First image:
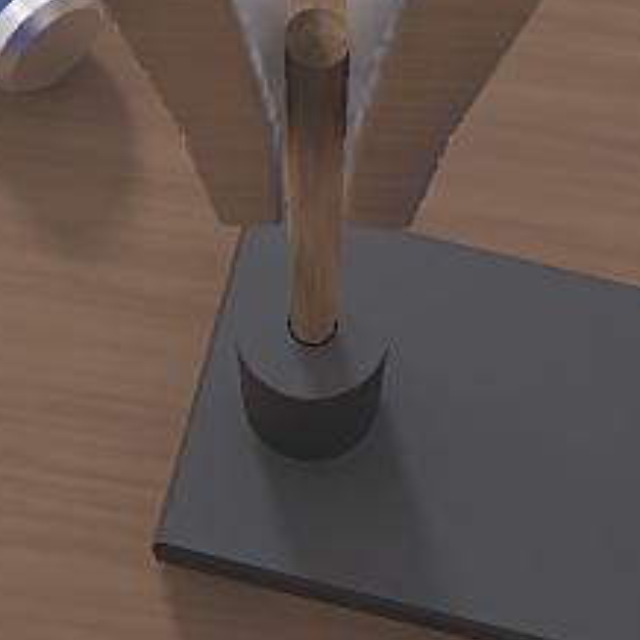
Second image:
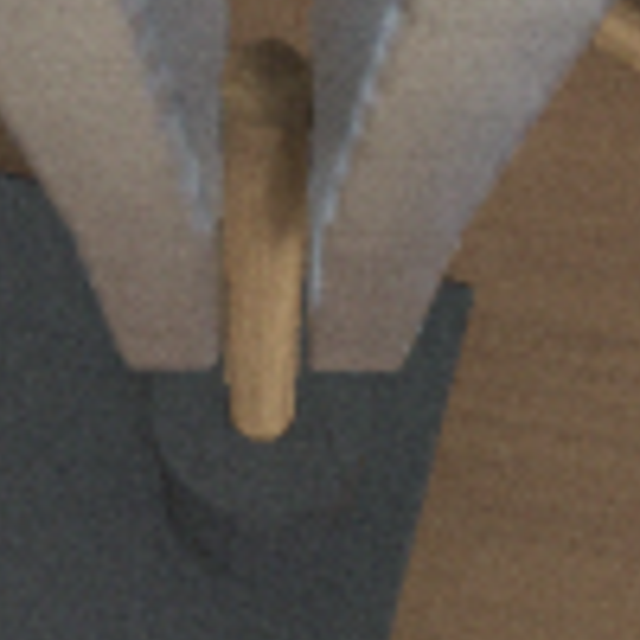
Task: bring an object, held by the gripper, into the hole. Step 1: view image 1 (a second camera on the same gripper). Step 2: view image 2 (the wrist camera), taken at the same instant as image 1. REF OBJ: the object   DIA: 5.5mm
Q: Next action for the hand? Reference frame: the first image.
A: It's lined up and straight, so guide it straight in.
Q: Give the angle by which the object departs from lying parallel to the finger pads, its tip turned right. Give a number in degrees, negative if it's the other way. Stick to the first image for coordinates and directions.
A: 0
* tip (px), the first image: (312, 322)
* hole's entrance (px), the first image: (312, 323)
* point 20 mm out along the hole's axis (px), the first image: (313, 267)
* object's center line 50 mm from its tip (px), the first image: (315, 154)
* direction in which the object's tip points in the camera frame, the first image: [-0.02, 0.29, 0.96]
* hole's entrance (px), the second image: (261, 407)
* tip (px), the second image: (261, 408)
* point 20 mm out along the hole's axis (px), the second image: (262, 341)
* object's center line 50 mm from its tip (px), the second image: (265, 217)
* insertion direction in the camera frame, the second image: [-0.02, 0.20, 0.98]
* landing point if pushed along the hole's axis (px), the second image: (261, 408)
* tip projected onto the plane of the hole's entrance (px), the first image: (312, 322)
